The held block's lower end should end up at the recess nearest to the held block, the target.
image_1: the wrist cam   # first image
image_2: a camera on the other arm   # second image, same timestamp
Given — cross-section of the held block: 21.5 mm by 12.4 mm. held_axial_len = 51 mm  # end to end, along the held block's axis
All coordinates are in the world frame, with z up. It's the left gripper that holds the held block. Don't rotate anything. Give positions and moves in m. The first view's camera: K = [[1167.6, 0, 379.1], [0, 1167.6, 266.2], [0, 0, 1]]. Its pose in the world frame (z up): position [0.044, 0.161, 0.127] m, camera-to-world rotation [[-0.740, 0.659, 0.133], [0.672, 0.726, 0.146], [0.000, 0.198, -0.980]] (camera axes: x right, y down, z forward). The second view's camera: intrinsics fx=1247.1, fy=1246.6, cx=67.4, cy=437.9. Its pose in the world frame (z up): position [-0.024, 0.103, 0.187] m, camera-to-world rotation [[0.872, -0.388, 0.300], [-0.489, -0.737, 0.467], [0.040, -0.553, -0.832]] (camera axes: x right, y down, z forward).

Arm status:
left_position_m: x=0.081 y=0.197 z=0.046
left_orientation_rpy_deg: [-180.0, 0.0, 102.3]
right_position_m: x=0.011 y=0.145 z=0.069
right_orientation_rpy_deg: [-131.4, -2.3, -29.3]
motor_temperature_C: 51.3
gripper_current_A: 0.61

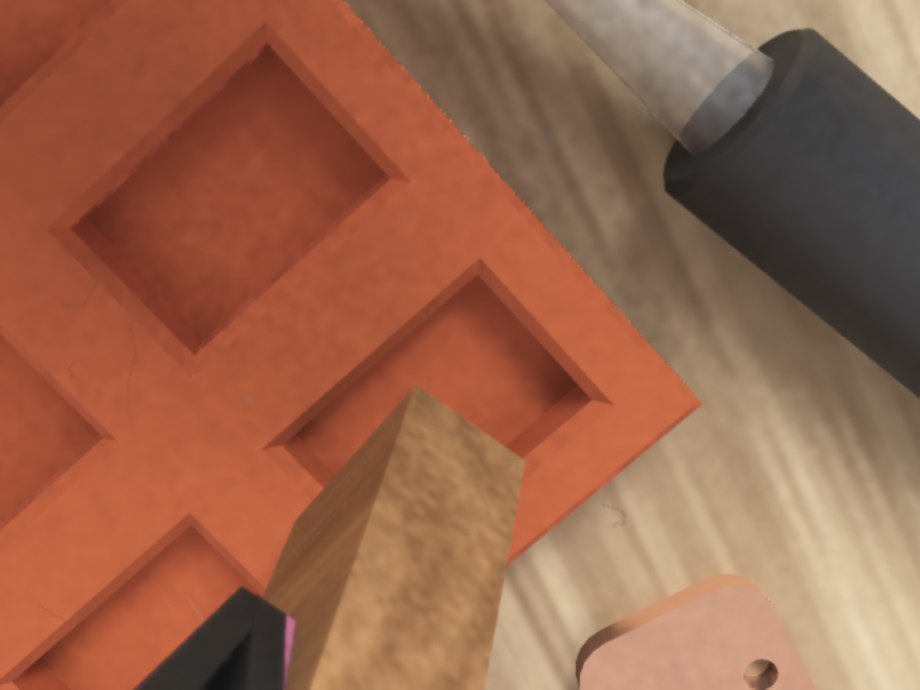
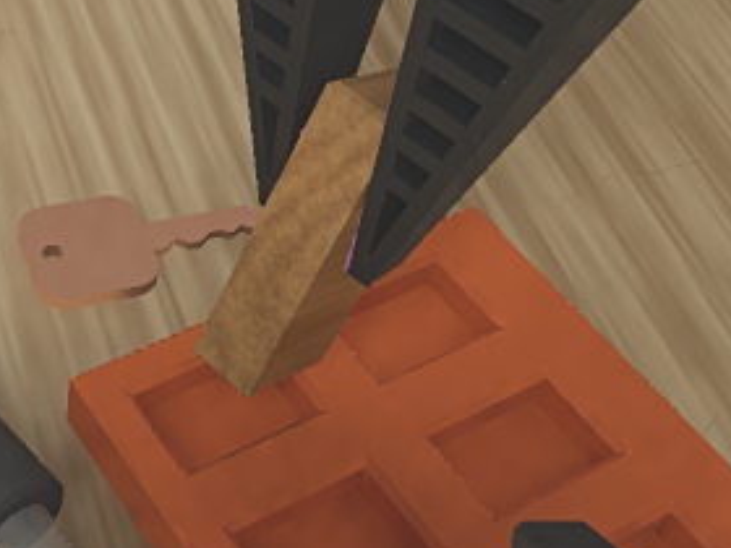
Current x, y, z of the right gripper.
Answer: x=0.011 y=0.145 z=0.069
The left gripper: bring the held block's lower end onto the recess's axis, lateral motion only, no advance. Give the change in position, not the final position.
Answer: x=-0.004 y=0.000 z=0.000
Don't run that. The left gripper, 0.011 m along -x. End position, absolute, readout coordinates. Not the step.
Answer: x=0.070 y=0.197 z=0.046
